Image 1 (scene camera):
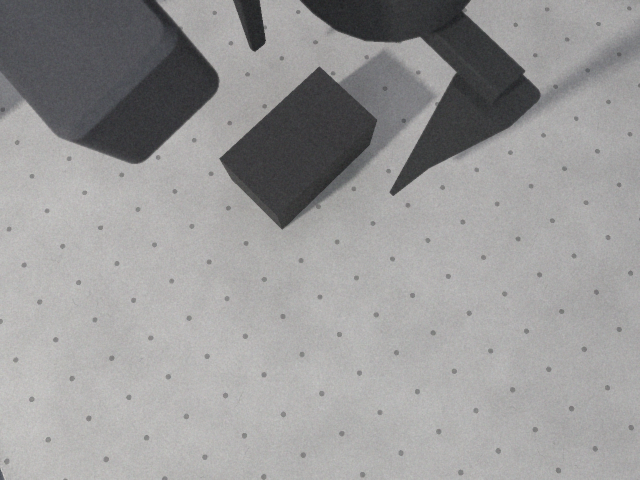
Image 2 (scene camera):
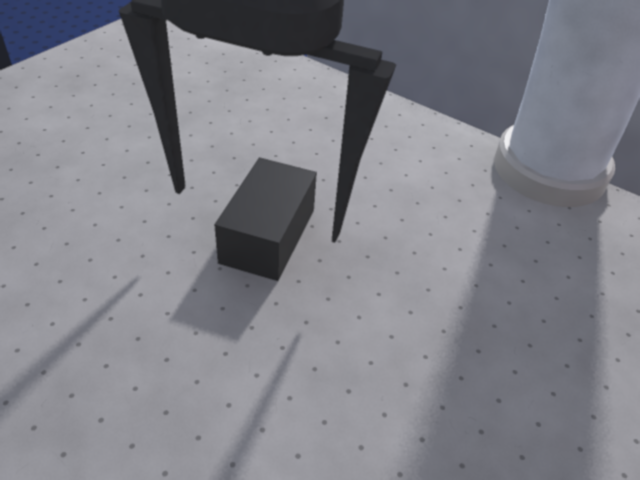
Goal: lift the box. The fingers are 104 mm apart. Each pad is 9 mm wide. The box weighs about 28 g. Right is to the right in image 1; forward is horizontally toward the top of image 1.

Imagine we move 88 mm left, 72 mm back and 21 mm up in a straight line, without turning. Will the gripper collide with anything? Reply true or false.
false
